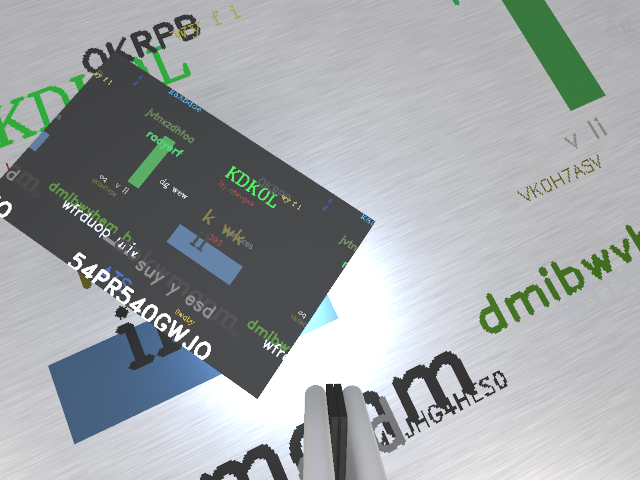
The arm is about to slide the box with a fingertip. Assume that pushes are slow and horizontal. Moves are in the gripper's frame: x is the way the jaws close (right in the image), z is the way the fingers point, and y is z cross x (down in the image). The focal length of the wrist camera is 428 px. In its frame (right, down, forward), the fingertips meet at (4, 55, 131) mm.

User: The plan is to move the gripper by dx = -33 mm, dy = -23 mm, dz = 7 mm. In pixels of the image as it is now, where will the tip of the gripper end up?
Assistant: (227, 338)

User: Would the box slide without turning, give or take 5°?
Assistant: No
